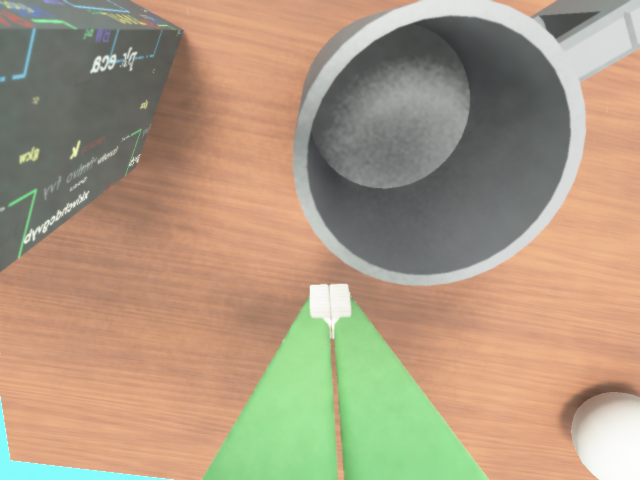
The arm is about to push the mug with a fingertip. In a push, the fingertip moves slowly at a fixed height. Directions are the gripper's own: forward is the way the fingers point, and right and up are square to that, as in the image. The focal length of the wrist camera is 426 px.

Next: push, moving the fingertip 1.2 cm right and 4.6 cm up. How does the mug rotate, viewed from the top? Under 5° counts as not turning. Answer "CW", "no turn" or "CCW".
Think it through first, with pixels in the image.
The push goes from (329, 292) to (366, 166).
In the image, it goes mostly up.
The center of mass is at (419, 116). Projected to the push's height, it's at (434, 128).
The push's line passes left of the center of mass.
Pushing up, left of the center of mass, turns it clockwise.
Answer: CW

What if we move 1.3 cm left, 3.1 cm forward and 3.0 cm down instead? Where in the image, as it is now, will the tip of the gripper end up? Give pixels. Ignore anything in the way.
(299, 312)

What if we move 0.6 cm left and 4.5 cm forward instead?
(313, 238)

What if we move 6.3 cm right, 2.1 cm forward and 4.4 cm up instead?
(501, 149)

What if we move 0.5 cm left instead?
(314, 293)

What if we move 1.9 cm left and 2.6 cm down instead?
(281, 351)

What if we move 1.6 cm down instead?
(329, 330)

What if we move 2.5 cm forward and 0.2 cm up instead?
(326, 254)

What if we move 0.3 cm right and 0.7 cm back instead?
(337, 304)
